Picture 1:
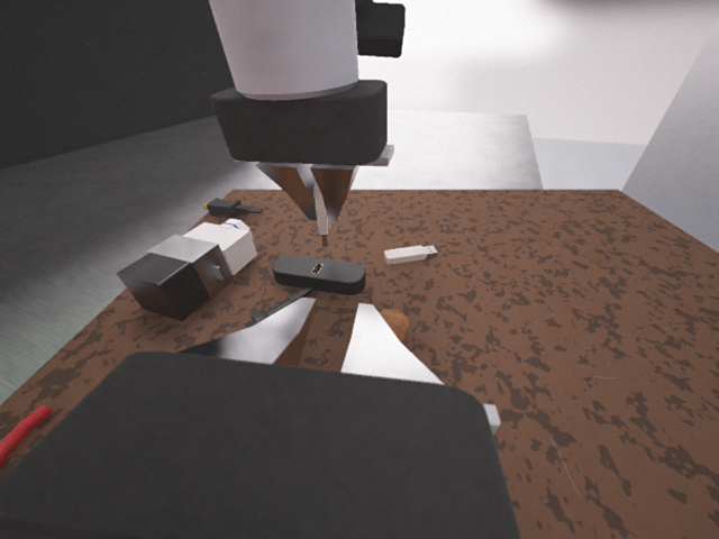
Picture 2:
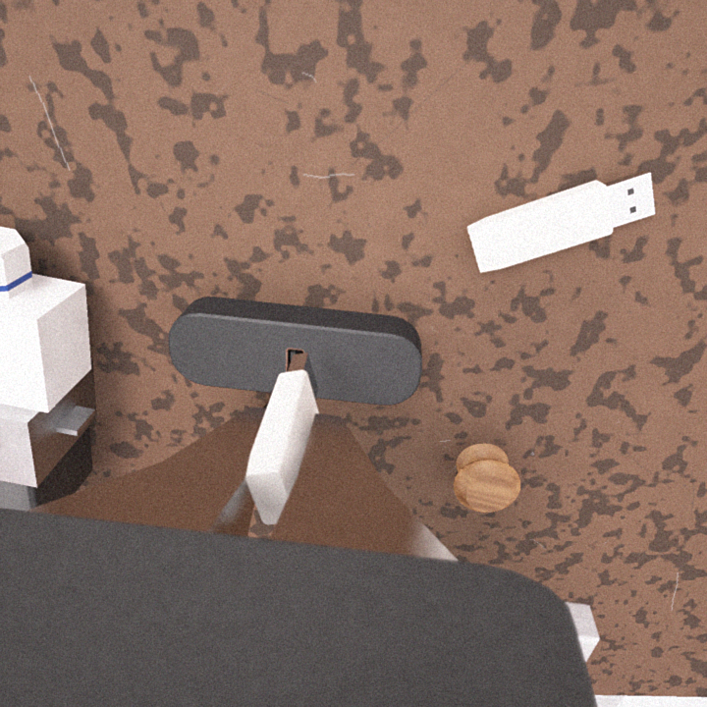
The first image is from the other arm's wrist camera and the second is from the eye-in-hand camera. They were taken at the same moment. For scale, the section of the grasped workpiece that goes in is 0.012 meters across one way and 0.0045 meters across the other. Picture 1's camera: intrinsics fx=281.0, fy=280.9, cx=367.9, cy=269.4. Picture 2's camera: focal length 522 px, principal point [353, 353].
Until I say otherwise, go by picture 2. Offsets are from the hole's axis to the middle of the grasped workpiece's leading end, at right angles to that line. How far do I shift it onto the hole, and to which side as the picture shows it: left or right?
3.6 mm to the left
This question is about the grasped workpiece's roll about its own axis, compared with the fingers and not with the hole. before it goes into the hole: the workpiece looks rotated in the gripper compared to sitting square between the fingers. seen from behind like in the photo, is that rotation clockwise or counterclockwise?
counterclockwise
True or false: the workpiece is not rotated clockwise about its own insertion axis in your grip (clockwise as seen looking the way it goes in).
True
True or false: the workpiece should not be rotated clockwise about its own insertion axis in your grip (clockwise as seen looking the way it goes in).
False
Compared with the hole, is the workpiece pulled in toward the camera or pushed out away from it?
Pulled in
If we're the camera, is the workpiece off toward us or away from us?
toward us
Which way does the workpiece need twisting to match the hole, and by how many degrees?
Clockwise, 17°
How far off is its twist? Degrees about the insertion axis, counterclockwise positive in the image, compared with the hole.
+17
